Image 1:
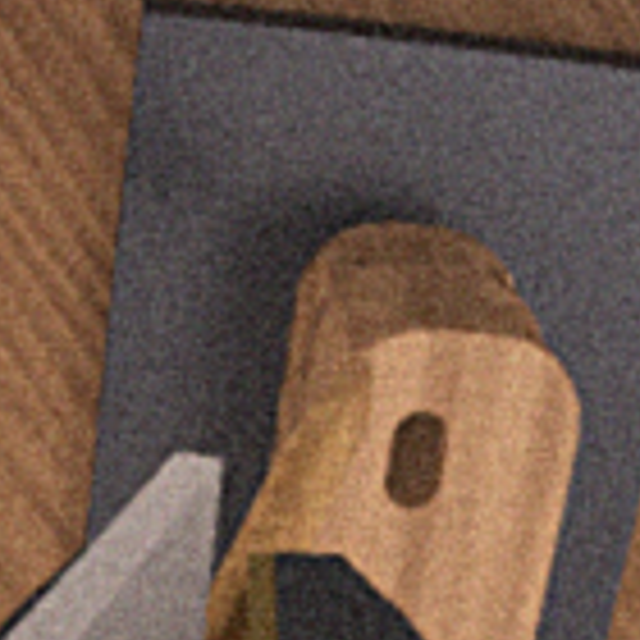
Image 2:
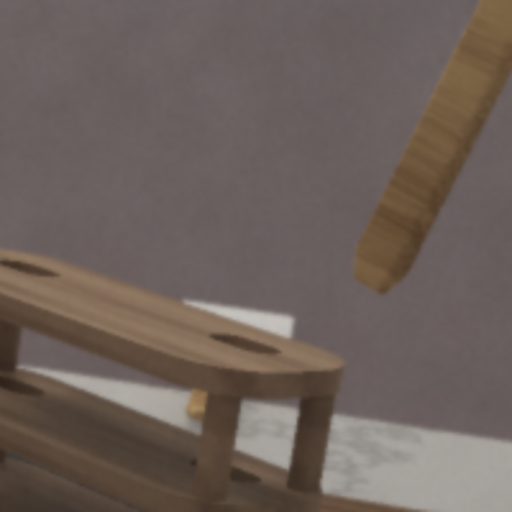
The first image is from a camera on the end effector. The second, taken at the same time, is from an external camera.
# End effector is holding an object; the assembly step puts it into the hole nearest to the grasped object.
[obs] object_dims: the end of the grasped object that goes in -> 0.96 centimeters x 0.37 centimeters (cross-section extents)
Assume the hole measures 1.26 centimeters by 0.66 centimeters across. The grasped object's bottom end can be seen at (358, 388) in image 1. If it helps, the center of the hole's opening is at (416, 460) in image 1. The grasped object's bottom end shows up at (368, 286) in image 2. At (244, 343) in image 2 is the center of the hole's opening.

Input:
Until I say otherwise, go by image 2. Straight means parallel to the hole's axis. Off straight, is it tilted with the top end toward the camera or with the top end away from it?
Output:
Top away
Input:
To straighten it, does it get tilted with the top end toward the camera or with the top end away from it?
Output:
Top toward
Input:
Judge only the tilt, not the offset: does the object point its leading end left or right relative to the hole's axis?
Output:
Left
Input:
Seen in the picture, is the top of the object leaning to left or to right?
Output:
right
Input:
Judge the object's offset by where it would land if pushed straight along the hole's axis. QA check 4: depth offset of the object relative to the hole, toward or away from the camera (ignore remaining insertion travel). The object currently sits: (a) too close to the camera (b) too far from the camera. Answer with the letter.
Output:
a
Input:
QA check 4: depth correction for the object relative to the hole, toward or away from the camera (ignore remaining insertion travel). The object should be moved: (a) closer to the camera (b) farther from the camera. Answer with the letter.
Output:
b
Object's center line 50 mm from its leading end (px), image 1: (288, 512)
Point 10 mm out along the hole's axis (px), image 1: (429, 499)
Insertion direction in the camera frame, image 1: [-0.05, -0.33, 0.94]
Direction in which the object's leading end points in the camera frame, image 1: [0.18, -0.12, 0.98]
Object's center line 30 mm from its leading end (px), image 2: (467, 92)
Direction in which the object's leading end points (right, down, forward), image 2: [-0.43, 0.86, 0.28]
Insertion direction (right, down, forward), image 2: [-0.13, 0.93, 0.34]
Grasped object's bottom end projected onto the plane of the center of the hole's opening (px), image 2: (355, 362)
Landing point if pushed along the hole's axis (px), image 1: (346, 349)
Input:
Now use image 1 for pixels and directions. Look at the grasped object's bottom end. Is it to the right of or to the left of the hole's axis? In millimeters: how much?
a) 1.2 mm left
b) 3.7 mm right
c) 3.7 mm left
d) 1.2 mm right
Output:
c
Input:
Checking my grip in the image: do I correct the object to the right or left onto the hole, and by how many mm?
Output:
Right, 3.7 mm
